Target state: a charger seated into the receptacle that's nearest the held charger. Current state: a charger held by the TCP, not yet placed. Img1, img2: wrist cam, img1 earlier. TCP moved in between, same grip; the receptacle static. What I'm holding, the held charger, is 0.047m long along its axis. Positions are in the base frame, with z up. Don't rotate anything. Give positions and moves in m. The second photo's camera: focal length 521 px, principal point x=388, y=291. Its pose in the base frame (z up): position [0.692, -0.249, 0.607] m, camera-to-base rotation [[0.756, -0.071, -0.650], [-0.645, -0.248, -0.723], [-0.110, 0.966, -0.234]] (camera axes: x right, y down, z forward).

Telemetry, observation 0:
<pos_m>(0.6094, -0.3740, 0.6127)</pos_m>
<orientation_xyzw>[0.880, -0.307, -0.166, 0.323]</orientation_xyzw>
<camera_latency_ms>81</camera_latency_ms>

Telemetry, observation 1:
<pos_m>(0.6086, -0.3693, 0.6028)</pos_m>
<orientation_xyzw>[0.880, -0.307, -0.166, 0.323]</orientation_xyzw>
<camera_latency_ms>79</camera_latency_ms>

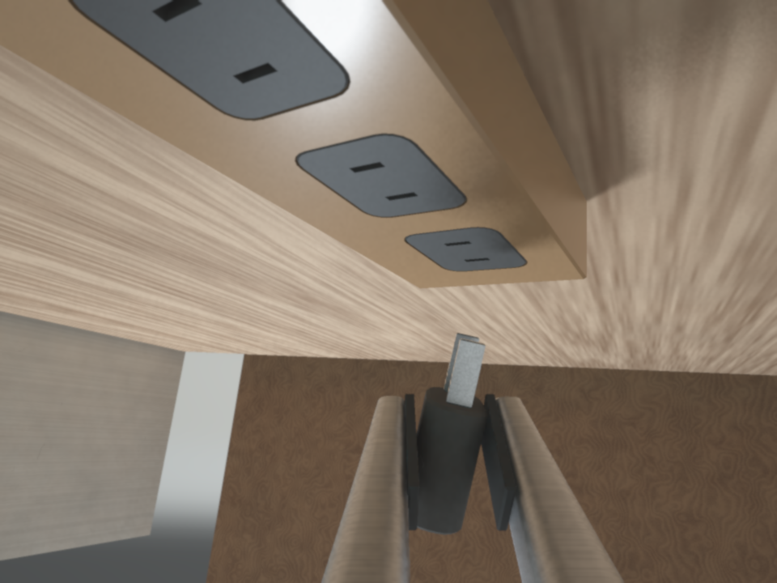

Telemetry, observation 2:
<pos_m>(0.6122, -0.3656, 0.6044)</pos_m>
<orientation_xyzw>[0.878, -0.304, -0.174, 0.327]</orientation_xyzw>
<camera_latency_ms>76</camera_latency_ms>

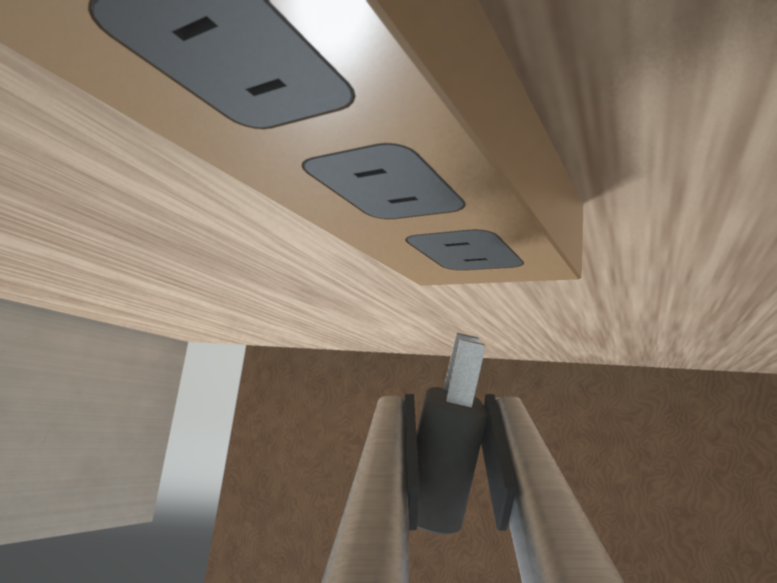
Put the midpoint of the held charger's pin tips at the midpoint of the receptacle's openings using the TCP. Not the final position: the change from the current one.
(-0.0008, 0.0038, -0.0221)
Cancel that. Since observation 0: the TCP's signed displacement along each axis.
(0.0028, 0.0084, -0.0083)
